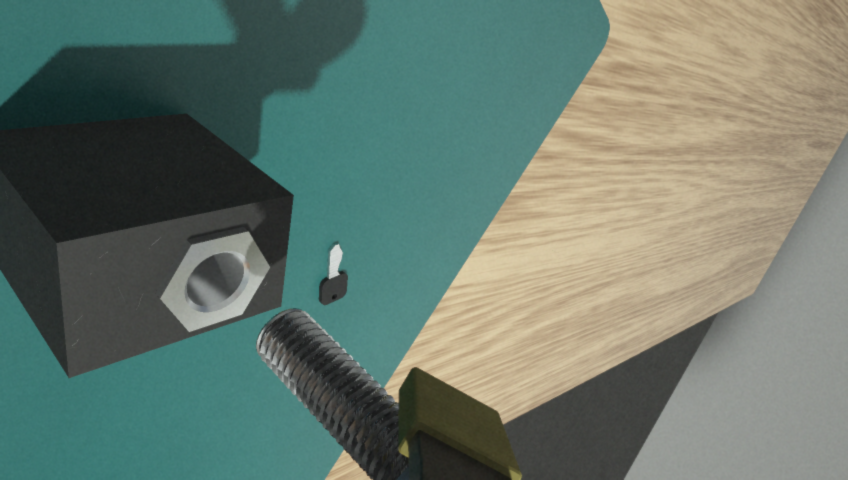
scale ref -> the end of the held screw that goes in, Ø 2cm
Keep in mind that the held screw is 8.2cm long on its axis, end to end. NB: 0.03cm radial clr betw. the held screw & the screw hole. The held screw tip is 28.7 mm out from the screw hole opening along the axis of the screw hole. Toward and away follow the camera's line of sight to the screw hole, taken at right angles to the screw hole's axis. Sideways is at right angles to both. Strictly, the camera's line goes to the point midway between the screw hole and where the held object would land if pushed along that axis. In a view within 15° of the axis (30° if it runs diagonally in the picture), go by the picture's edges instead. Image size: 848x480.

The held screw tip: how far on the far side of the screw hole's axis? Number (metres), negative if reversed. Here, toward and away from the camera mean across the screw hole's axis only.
0.0065

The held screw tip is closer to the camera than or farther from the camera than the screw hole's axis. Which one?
Farther

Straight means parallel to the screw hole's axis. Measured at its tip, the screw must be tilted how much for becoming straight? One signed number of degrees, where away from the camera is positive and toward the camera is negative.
+2°
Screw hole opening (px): [218, 282]
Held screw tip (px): [281, 332]
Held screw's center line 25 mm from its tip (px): [328, 381]
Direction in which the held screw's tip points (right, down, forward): [-0.68, -0.50, 0.54]
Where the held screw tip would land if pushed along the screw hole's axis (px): [234, 286]
